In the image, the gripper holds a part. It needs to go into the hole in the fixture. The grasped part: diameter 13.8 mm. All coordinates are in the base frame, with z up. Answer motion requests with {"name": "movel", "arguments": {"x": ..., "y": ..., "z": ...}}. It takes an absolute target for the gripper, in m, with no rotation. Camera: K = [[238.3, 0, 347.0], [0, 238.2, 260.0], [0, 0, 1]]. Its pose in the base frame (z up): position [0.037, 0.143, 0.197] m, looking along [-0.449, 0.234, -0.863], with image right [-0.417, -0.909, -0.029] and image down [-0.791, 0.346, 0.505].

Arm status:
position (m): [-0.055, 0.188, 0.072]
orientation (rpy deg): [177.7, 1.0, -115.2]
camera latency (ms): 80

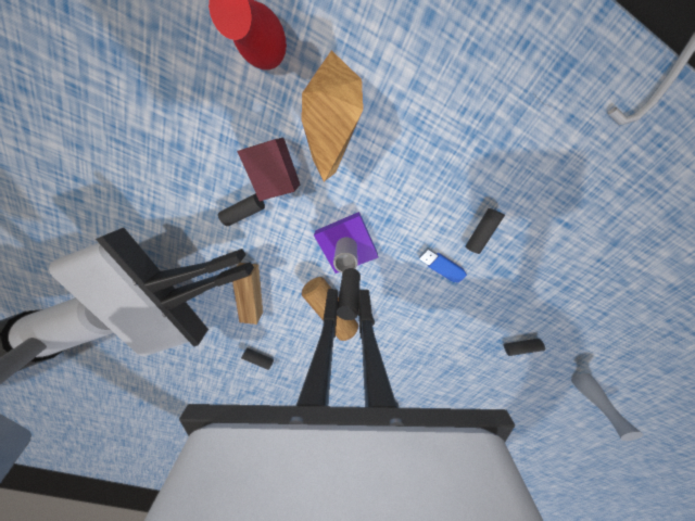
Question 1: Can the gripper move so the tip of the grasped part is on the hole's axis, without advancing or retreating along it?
{"name": "movel", "arguments": {"x": -0.049, "y": 0.191, "z": 0.072}}
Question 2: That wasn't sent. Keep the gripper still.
{"name": "movel", "arguments": {"x": -0.055, "y": 0.188, "z": 0.072}}
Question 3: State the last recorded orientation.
[177.7, 1.0, -115.2]
